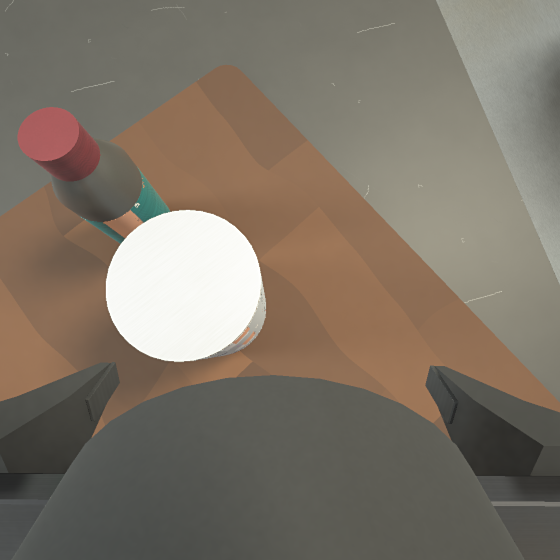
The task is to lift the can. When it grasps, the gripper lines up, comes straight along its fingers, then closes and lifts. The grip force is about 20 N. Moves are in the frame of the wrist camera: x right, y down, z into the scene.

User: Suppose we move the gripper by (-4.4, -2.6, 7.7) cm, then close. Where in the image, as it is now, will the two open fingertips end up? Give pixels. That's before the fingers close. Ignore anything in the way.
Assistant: (106, 286) and (288, 288)

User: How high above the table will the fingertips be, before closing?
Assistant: 8.4 cm

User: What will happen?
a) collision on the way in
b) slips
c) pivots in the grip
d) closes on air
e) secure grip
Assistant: e

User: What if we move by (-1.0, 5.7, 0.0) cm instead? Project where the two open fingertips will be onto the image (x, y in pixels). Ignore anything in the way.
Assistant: (86, 548) and (396, 549)

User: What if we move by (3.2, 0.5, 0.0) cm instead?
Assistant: (215, 386) and (523, 389)

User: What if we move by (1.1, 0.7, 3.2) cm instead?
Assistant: (182, 367) and (420, 369)

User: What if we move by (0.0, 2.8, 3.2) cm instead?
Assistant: (154, 417) and (393, 419)

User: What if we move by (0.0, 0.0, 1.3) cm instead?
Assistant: (136, 362) and (411, 364)

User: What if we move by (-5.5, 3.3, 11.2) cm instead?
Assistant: (118, 375) and (270, 376)

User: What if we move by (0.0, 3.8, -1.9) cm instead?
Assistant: (83, 535) and (458, 536)
